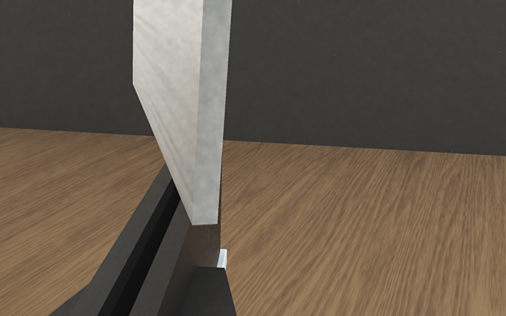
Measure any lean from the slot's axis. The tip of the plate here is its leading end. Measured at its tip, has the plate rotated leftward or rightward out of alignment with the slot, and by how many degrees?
Leftward, 2.5°
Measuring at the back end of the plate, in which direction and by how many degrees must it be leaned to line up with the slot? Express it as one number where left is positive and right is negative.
+2.5°
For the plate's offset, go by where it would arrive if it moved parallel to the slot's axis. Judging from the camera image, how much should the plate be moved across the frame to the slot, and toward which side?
2.0 mm toward the right
